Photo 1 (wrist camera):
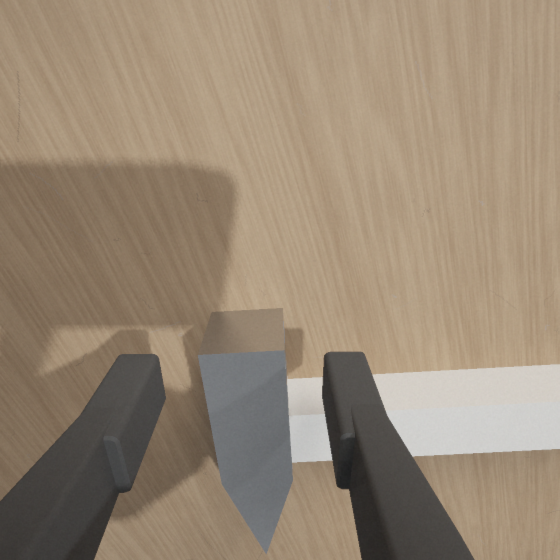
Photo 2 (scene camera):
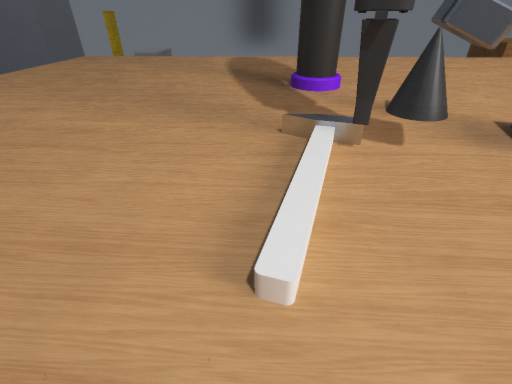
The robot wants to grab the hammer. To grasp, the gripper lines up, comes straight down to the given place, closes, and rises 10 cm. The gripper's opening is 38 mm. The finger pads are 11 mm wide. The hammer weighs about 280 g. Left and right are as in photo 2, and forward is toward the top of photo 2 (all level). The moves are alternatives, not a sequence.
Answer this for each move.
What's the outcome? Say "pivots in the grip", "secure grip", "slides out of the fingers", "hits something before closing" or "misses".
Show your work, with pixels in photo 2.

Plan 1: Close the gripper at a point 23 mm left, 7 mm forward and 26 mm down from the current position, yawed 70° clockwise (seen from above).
Open fingertips: [316, 137] and [352, 137]
Their height above the table: 1 mm
Way in: a finger hits the hammer at [354, 117].
Answer: hits something before closing

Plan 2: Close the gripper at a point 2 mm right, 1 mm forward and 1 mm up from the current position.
Open fingertips: [362, 120] and [365, 109]
Their height above the table: 28 mm
Way in: clear.
Between the pads: nothing. They close 6 mm short of it.
Answer: misses
